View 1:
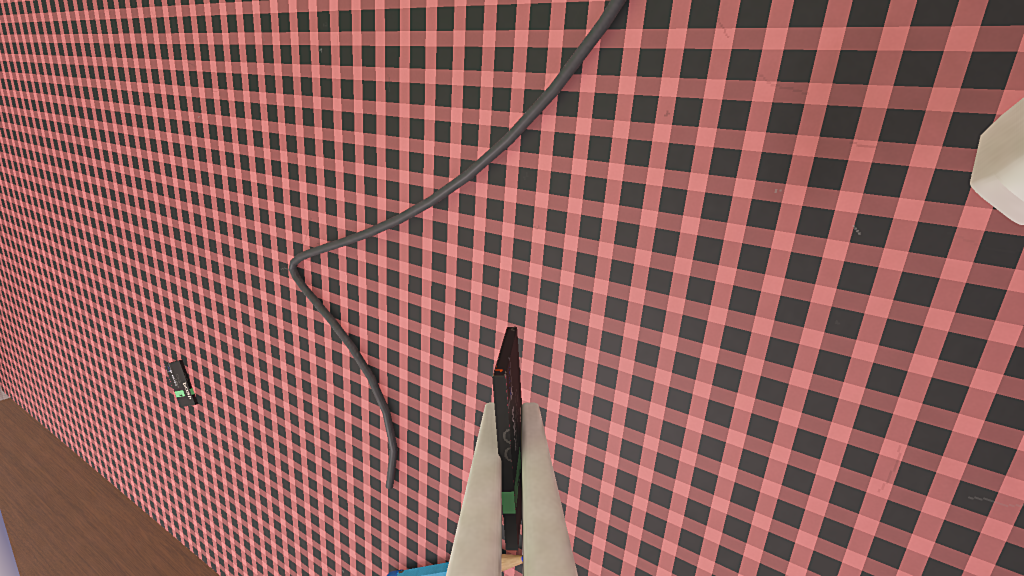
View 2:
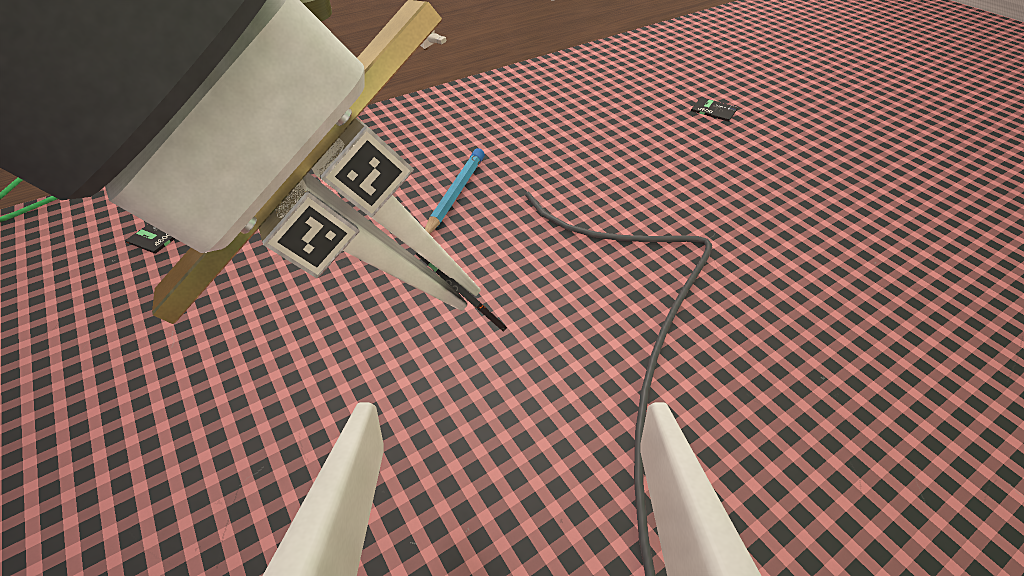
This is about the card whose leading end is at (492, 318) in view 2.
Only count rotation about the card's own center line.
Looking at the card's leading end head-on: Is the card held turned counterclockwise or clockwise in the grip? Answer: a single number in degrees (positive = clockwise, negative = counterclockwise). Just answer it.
5
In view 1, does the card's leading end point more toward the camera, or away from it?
toward
